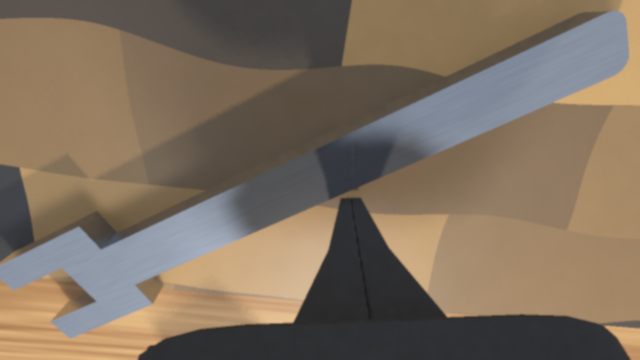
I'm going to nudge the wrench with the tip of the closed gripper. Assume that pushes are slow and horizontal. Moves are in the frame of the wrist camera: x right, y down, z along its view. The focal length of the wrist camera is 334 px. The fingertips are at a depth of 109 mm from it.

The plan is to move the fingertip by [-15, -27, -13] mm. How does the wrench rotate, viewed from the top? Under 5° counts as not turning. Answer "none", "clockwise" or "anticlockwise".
anticlockwise
